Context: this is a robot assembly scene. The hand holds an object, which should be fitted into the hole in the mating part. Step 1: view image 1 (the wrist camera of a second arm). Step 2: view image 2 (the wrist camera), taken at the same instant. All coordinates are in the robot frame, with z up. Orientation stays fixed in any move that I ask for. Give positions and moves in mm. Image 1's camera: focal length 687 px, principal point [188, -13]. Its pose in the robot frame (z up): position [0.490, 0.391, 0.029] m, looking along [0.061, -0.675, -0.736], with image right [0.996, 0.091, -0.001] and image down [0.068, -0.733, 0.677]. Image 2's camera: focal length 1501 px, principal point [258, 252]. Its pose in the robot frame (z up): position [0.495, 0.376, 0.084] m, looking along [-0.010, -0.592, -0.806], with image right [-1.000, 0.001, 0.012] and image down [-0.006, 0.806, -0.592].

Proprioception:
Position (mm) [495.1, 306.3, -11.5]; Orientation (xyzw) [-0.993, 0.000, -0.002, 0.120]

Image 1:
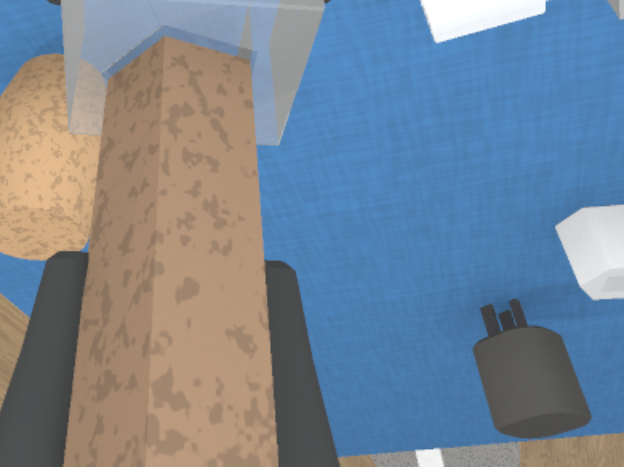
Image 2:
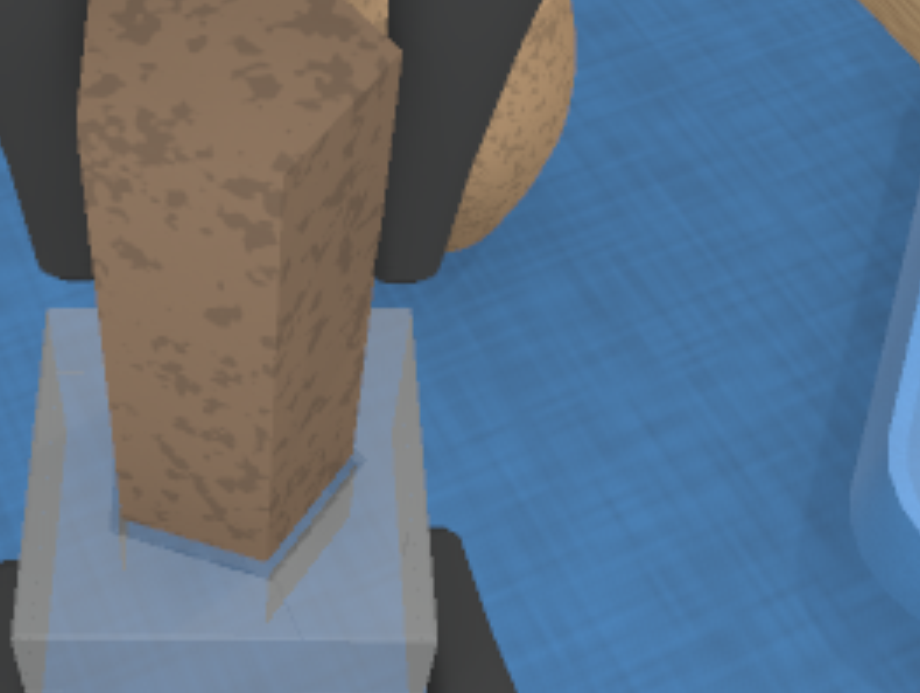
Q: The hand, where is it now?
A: [495.1, 306.3, -11.5]
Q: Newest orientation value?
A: [-0.993, 0.000, -0.002, 0.120]
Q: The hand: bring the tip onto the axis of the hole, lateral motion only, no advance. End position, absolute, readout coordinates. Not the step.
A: [495.1, 306.3, -11.5]
